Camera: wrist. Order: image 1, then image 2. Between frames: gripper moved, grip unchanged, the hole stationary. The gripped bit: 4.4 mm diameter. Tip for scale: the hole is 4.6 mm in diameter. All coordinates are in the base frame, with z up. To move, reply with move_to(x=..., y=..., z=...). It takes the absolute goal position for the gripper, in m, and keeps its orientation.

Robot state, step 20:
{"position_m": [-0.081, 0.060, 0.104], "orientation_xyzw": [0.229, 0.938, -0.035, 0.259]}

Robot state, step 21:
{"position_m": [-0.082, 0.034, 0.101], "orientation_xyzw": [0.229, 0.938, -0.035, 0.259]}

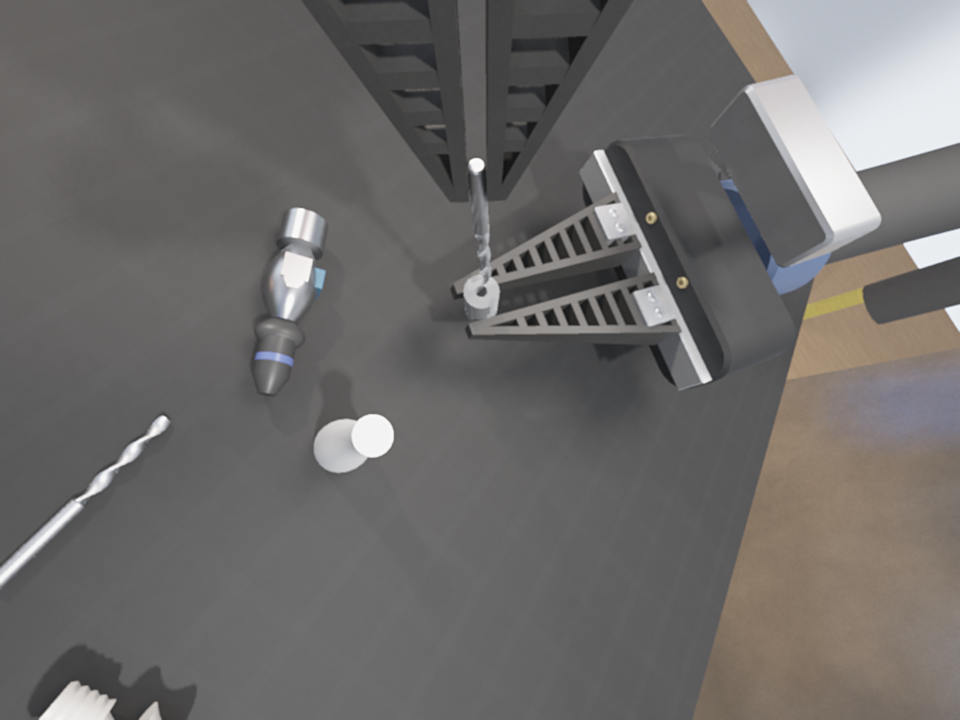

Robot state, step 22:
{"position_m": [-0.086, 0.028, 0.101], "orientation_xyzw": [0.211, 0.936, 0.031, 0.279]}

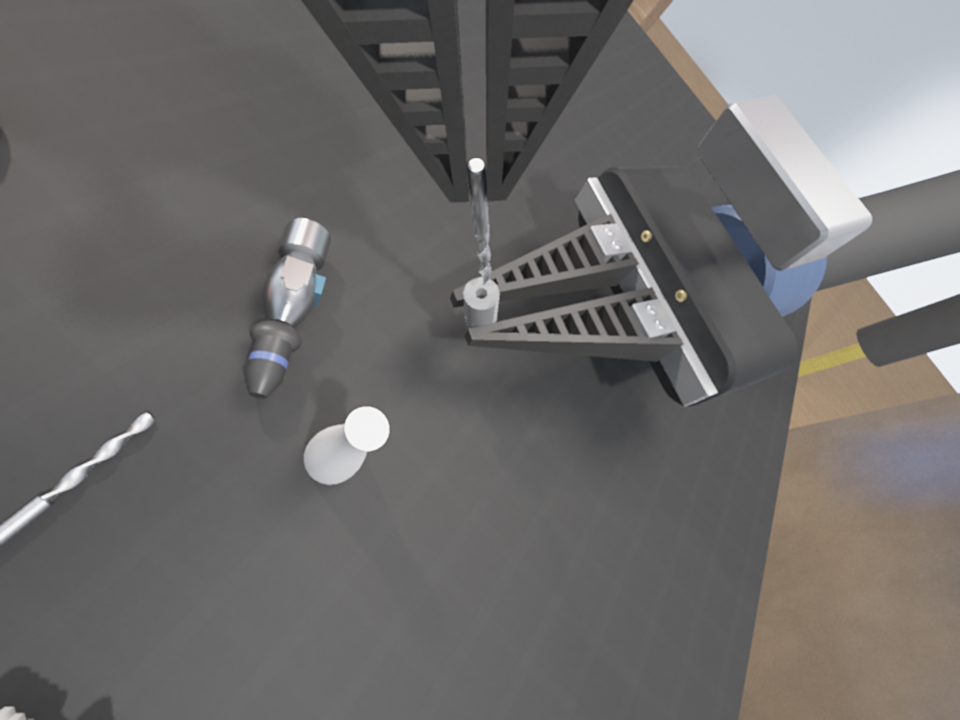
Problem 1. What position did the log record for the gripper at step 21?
[-0.082, 0.034, 0.101]
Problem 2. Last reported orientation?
[0.211, 0.936, 0.031, 0.279]
